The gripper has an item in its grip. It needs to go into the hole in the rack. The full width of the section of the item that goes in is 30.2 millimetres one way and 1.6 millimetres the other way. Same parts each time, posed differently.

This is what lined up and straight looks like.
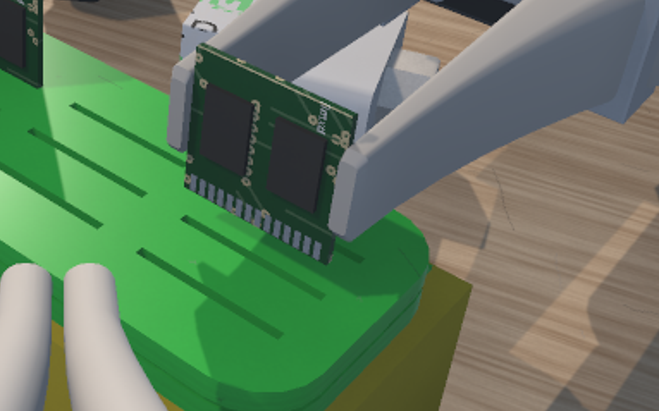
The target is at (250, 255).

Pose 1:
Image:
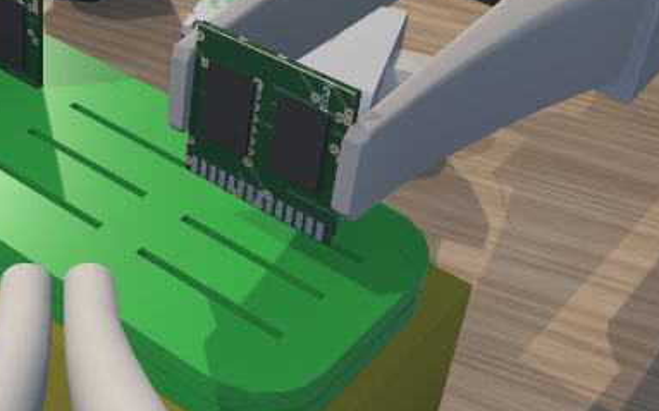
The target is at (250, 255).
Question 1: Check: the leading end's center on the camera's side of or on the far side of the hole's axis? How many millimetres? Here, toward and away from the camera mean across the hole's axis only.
0.1 mm to the far side
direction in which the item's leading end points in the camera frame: [-0.02, 0.84, 0.54]

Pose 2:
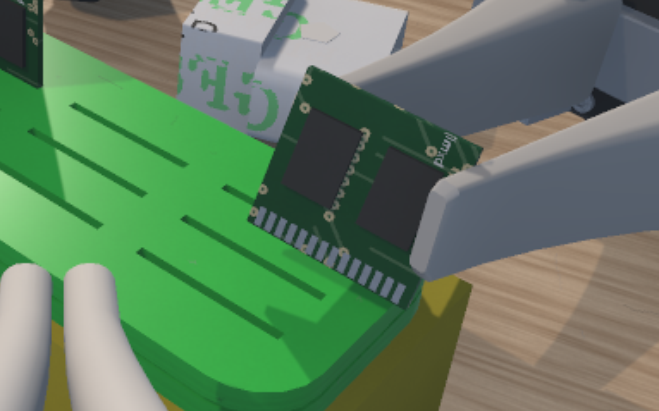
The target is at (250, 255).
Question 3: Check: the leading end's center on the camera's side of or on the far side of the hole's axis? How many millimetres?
5.8 mm to the camera's side
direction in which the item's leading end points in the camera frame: [-0.28, 0.88, 0.38]

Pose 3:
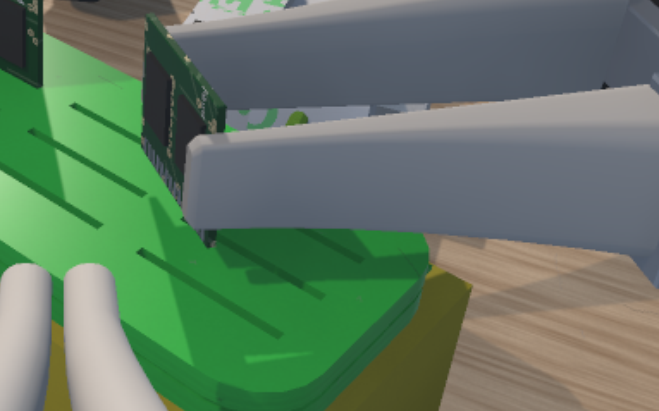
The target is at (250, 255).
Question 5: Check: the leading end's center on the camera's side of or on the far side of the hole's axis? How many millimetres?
8.2 mm to the far side
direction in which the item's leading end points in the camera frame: [0.01, 0.82, 0.57]

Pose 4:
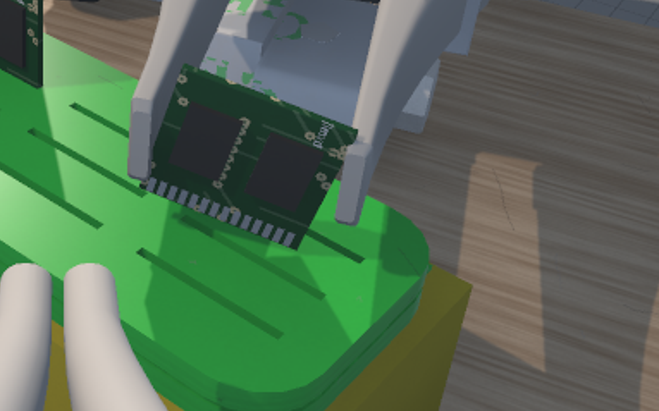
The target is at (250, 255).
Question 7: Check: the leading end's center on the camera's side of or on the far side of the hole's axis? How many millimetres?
4.4 mm to the far side
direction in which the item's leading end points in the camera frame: [-0.19, 0.71, 0.67]
